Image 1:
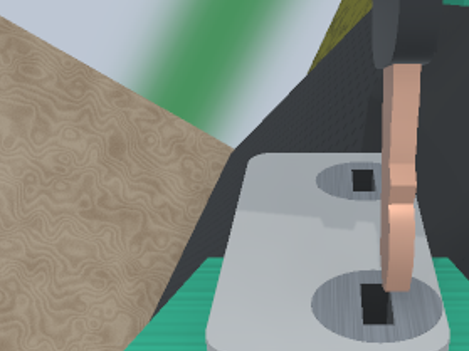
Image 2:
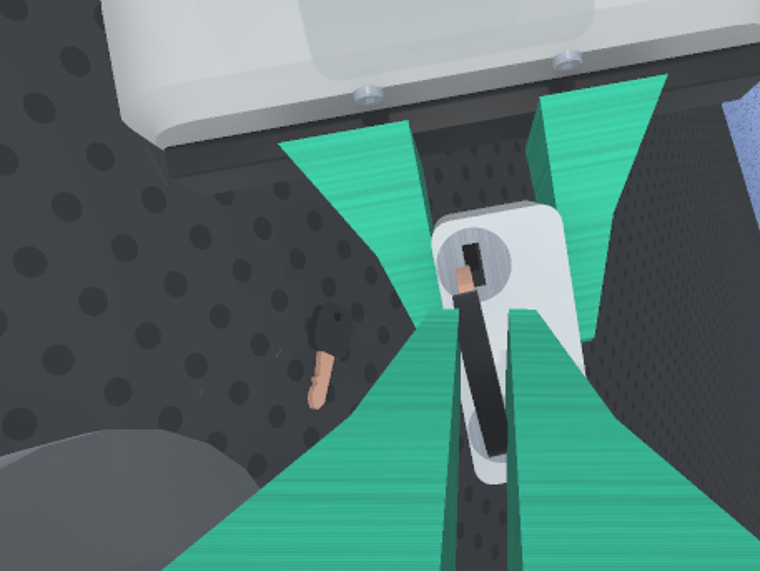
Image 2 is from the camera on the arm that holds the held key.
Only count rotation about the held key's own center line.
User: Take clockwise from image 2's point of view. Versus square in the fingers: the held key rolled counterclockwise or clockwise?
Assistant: Counterclockwise
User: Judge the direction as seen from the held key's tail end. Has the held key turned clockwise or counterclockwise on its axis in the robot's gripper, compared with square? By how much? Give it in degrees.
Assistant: Counterclockwise, 12°
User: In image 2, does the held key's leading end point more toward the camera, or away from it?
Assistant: Away
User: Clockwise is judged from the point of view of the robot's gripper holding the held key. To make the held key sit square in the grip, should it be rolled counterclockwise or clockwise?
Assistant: Clockwise
